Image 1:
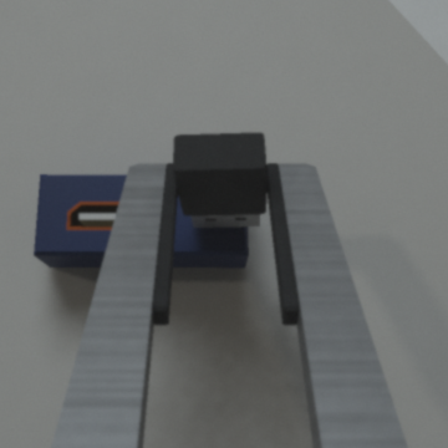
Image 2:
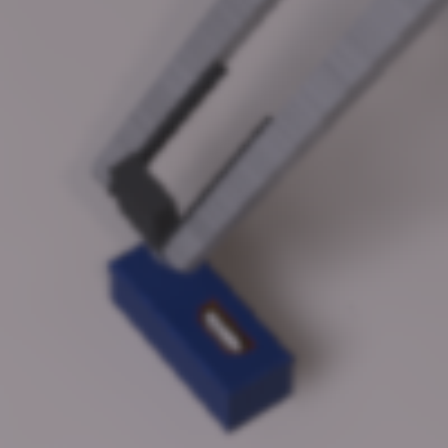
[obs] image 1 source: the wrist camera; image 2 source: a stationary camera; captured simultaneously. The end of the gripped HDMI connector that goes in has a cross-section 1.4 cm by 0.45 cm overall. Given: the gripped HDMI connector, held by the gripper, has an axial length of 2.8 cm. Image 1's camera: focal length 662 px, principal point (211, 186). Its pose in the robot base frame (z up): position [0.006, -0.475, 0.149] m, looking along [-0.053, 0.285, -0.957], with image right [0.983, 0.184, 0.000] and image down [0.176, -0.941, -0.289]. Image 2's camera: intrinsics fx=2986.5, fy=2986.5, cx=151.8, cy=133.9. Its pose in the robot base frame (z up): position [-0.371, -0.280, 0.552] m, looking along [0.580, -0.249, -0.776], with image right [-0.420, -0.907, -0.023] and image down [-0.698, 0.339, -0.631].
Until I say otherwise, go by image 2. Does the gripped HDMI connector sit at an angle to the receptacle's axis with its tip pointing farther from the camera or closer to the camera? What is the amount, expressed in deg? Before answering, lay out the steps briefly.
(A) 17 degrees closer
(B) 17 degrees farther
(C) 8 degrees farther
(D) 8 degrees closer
If it were straight, the gripped HDMI connector would be seen about 37° from end-on
It's seen about 29° from end-on
Its top leans 37 - 29 = 8° closer to the camera, so its tip points farther from the camera
=> C
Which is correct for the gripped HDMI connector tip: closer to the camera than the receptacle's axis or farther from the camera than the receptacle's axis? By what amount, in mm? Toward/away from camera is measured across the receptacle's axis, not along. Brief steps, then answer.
Image 2: tip at (157, 245), receptacle at (223, 329)
Image 1: tip at (226, 217), receptacle at (104, 215)
Let g be the gap along the axis, d the offset away from image 2's camera, and s the offset to the right in image 2
s ≈ -14.3 mm
In image 2 it looks 19.1 mm out along the axis: 0.58 g + 0.82 d + 0.02 s = 19.1
In image 1 it looks -14.1 mm out along the axis: 0.29 g - 0.89 d - 0.36 s = -14.1
Solving: g = 1.9 mm, d = 22.3 mm
=> farther, 22.3 mm
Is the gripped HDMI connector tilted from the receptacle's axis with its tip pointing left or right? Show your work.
Tip at (157, 245)
20 mm back along its center line: (146, 203)
If it were straight, that would be at (155, 190)
The difference has a component of 9.6 px left
At about 4.53 px/mm, that's 9.6 / 4.53 = 2.1 mm
Its top leans asin(2.1 / 20) = 6° that way, so its tip points right
=> right
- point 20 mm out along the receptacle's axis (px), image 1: (87, 189)
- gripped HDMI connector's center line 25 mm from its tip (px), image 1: (220, 160)
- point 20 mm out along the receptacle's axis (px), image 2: (223, 275)
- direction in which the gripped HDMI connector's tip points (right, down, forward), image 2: [0.13, 0.50, 0.86]
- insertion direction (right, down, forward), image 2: [0.02, 0.63, 0.78]
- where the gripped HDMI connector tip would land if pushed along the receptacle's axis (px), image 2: (158, 250)
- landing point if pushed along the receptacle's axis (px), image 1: (226, 220)
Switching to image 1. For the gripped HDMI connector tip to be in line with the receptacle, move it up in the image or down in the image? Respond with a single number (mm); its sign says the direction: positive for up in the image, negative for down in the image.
1.0
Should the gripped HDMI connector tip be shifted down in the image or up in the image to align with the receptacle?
up
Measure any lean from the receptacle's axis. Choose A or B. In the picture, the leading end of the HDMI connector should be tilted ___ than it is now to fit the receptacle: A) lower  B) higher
B
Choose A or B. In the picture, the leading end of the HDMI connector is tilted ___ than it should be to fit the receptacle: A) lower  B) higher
A
